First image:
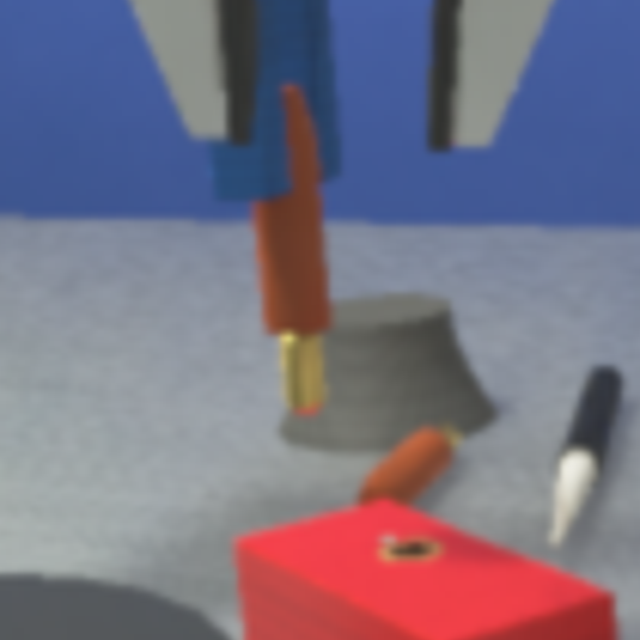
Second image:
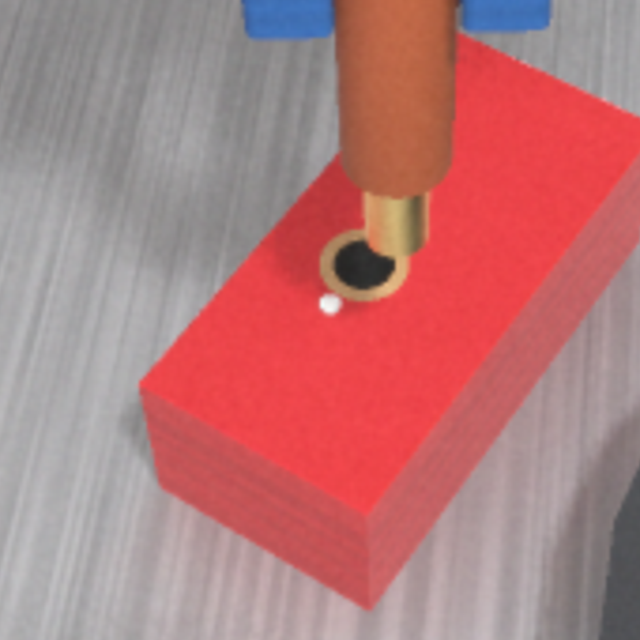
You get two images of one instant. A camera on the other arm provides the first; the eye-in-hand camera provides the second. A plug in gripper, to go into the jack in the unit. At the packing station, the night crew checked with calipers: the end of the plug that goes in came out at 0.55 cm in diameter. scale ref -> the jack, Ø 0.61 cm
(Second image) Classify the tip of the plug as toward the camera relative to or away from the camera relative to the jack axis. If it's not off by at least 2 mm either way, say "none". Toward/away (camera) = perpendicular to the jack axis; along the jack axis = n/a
toward
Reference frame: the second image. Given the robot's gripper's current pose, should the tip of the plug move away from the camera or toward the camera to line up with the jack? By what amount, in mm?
away, 12 mm
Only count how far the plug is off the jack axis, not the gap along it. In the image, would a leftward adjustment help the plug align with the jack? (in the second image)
Yes
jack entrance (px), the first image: (411, 551)
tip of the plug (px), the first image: (306, 408)
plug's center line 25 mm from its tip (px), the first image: (288, 223)
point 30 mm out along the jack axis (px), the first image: (394, 335)
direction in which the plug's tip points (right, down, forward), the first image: [0.08, 0.95, 0.30]
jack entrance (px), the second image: (364, 264)
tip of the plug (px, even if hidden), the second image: (397, 237)
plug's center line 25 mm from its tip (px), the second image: (396, 33)
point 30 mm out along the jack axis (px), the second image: (358, 53)
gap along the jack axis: 20 mm
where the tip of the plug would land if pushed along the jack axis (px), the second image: (397, 370)
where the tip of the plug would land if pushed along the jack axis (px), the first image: (319, 552)
